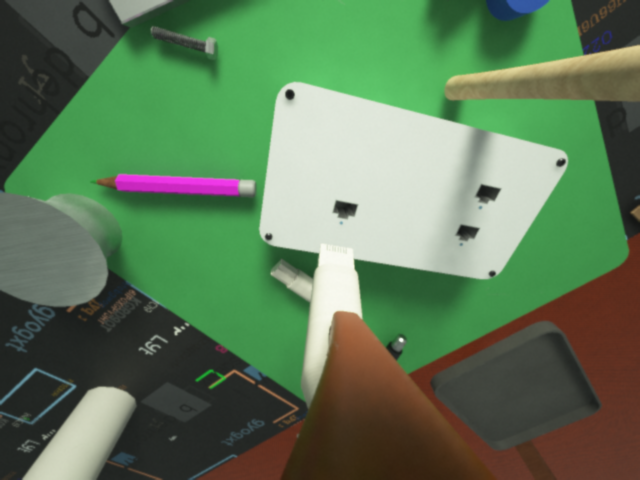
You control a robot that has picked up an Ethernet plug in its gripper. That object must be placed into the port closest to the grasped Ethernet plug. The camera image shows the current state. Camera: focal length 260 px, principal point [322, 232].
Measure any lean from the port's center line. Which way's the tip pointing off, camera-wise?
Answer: Toward the camera.
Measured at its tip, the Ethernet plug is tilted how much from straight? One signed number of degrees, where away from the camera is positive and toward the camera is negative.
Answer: -2.3°
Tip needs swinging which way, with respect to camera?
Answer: Away from the camera.
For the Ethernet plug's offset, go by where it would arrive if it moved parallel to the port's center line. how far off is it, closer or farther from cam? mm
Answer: closer, 4 mm
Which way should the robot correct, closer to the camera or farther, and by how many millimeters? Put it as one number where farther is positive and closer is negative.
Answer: +4 mm
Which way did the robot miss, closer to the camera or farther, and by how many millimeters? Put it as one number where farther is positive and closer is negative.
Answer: -4 mm
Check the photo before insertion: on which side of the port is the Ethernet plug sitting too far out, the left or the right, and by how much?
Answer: The left, 10 mm
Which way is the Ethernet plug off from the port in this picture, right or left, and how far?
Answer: Left, 10 mm
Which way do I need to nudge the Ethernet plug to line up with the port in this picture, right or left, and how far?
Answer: Right, 10 mm
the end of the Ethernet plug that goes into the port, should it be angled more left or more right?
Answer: left
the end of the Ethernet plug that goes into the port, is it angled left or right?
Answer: right
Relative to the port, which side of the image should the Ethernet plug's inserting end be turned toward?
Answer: Left
